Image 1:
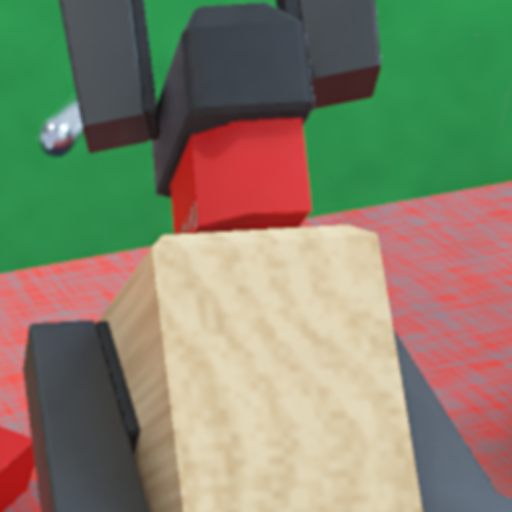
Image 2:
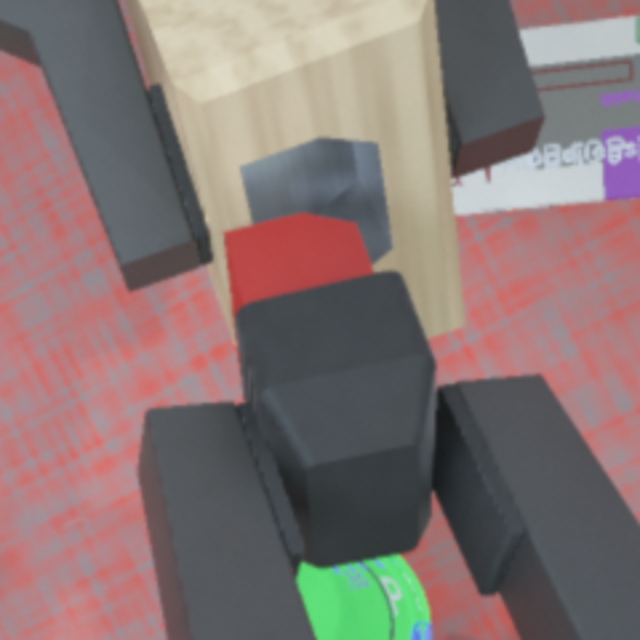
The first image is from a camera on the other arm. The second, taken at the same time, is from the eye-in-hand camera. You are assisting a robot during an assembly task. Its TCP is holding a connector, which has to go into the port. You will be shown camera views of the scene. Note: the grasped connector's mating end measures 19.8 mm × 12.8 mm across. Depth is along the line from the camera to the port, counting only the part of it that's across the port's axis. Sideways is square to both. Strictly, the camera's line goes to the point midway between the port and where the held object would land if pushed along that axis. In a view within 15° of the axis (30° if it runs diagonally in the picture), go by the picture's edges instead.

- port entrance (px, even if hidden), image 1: (211, 287)
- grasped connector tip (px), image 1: (237, 246)
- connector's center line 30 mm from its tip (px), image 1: (218, 43)
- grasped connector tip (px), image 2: (293, 287)
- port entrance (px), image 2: (320, 220)
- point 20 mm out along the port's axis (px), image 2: (377, 344)
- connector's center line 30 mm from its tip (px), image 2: (362, 505)
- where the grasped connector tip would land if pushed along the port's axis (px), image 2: (277, 251)
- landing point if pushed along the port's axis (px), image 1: (243, 291)

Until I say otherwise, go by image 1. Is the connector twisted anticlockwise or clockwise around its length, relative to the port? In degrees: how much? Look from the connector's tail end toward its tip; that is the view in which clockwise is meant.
clockwise, 5.4°

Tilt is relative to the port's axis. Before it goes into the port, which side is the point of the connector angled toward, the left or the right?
It's angled toward the left.

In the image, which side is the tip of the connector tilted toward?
Left

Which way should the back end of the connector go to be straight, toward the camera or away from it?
Toward the camera, by 2.5°.

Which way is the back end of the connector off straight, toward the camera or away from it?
Away from the camera, by 2.5°.

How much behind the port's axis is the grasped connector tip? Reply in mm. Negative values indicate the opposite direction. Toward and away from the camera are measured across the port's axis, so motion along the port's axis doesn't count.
4

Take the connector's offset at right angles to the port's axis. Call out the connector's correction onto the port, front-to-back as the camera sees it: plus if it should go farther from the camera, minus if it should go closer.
-4 mm

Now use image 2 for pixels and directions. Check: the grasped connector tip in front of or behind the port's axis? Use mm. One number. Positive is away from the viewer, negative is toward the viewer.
1
